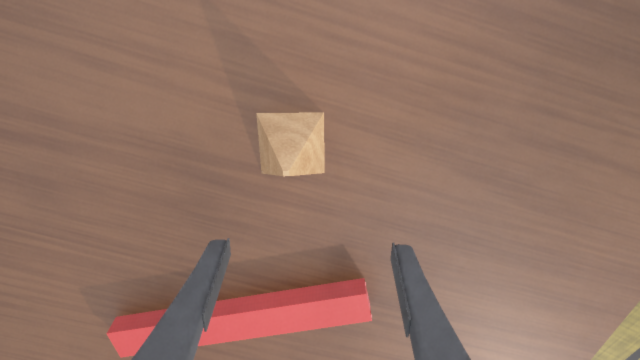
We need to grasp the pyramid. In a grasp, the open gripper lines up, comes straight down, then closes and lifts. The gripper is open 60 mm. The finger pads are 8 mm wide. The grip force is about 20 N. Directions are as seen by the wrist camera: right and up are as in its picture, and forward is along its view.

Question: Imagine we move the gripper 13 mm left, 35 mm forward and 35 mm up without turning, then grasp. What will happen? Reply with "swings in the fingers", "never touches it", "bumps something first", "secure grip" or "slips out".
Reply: secure grip

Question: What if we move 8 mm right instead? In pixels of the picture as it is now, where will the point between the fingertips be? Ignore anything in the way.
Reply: [332, 248]

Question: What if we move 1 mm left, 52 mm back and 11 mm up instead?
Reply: [302, 236]

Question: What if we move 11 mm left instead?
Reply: [282, 248]

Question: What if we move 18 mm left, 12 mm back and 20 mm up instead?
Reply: [259, 196]
